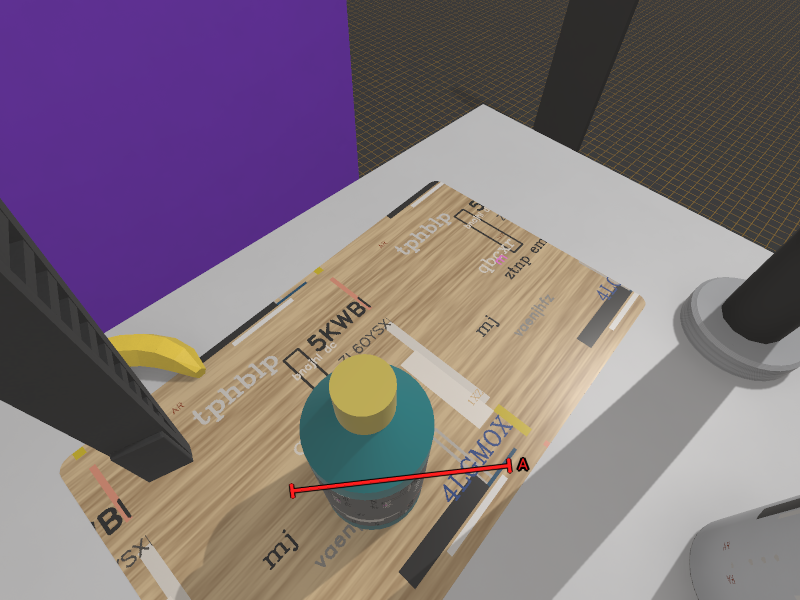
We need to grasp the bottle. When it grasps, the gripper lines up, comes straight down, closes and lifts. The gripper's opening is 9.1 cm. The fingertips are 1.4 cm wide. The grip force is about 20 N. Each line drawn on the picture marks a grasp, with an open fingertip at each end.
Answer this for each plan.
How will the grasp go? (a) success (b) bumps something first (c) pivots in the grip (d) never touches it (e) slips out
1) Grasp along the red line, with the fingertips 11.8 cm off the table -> d
